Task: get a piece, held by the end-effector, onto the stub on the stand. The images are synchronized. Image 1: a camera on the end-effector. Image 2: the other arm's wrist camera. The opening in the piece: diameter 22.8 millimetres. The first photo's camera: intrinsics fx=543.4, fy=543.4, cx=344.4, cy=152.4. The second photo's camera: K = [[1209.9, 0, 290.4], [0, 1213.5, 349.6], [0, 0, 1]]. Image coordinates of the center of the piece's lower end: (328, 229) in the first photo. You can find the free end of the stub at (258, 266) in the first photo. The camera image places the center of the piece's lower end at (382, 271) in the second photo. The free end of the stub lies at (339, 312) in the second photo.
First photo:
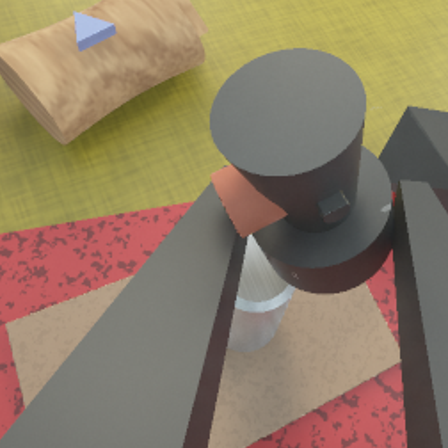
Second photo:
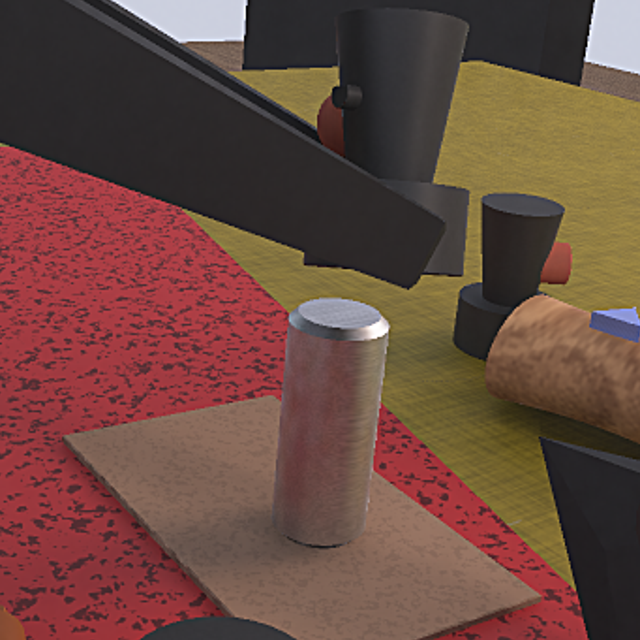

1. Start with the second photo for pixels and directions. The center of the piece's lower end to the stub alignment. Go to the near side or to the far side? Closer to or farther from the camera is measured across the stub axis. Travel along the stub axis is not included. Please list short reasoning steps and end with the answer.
The second photo: lower end at (382, 271), stub at (339, 312)
The first photo: lower end at (328, 229), stub at (258, 266)
Let g be the gap along the axis, d the offset away from the second photo's camera, and s the offset to the right in the second photo
s ≈ 7.8 mm
In the second photo it looks 9.0 mm out along the axis: 0.94 g + 0.35 d - 0.01 s = 9.0
In the first photo it looks 14.4 mm across the axis (right is positive): -1.0 d + 0.04 s = 14.4
Solving: g = 14.9 mm, d = -14.1 mm
Answer: far side

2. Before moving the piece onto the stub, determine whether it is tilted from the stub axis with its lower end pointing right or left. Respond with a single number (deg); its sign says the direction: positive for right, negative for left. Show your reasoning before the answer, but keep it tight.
Lower end at (382, 271)
30 mm back along its center line: (394, 118)
If it were straight, that would be at (399, 120)
The difference has a component of 5.1 px left
At about 5.2 px/mm, that's 5.1 / 5.2 = 1.0 mm
Its top leans asin(1.0 / 30) = 2° that way, so its lower end points right
Answer: 2

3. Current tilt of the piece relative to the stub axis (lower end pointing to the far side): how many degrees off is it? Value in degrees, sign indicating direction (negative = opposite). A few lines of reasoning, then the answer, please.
If it were straight, the piece would be seen about 72° from end-on
It's seen about 90° from end-on
Its top leans 90 - 72 = 18° to the far side, so its lower end points to the near side
Answer: -18
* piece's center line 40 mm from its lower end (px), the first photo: (296, 135)
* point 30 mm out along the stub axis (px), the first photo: (269, 218)
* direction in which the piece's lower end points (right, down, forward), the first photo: [0.12, 0.54, 0.84]
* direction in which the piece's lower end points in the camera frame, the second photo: [-0.07, 1.00, 0.06]
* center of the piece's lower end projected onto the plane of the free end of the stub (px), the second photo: (374, 341)
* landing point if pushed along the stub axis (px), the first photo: (318, 251)

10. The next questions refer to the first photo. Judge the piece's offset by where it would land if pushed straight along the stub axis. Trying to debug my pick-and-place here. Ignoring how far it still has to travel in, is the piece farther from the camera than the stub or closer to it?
Farther

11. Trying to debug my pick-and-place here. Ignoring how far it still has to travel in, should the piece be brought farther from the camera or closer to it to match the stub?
Closer
